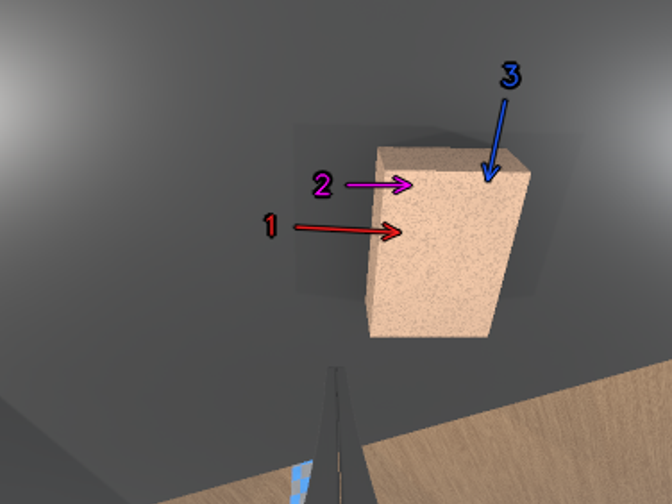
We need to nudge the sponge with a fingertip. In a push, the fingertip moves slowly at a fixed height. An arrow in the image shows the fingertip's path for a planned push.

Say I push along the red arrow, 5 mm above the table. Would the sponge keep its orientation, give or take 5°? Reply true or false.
true
